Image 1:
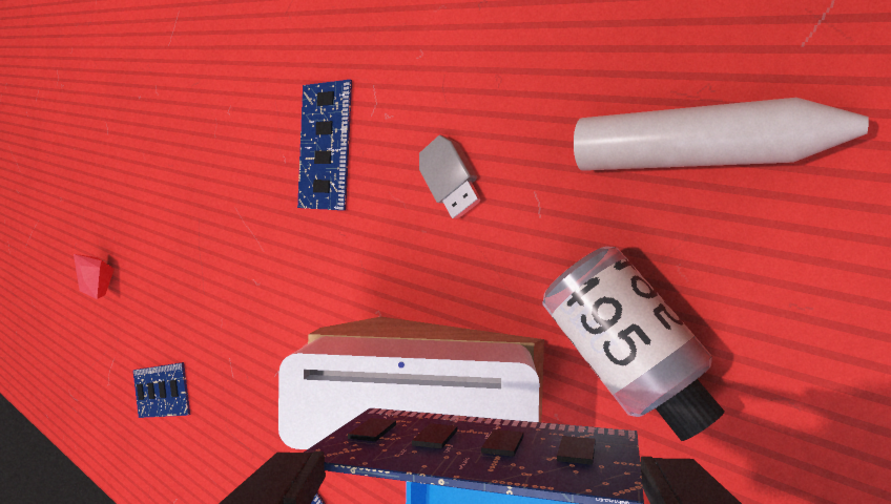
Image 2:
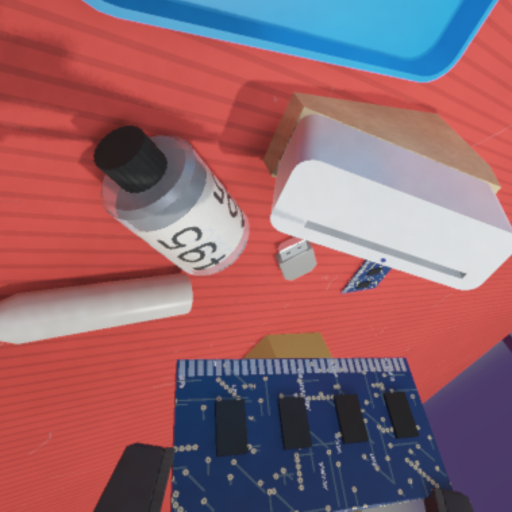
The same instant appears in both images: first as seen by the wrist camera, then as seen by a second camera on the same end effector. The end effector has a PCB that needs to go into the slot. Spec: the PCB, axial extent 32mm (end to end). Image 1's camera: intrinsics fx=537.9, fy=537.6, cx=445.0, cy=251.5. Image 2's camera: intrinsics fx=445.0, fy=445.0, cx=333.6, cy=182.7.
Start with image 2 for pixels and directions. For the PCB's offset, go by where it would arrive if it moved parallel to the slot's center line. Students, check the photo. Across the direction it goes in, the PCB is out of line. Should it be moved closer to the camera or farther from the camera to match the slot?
Farther

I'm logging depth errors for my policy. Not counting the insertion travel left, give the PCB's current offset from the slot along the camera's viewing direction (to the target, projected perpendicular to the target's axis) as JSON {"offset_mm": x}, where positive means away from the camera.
{"offset_mm": -10}

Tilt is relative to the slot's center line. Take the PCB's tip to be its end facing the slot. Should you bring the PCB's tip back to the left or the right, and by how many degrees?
The right, 11.1°

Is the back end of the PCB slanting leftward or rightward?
It slants rightward.

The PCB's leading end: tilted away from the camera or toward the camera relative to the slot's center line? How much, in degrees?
Toward, 7.0°

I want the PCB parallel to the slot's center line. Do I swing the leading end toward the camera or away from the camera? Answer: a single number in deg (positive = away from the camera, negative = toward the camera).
7.0

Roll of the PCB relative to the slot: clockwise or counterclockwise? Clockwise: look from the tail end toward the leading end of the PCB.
Counterclockwise
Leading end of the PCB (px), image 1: (493, 421)
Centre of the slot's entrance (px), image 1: (401, 378)
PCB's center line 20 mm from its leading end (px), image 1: (470, 454)
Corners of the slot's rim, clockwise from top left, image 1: (303, 369), (501, 378), (501, 388), (303, 379)
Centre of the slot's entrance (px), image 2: (389, 251)
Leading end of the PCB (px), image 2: (303, 359)
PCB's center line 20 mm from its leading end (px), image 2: (318, 445)
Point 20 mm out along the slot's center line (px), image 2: (397, 298)
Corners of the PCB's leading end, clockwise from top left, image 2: (181, 358), (402, 356), (400, 359), (180, 362)
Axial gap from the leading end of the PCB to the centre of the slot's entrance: 46 mm
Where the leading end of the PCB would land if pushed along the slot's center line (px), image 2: (308, 234)
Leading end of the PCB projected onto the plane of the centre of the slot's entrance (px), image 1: (492, 370)
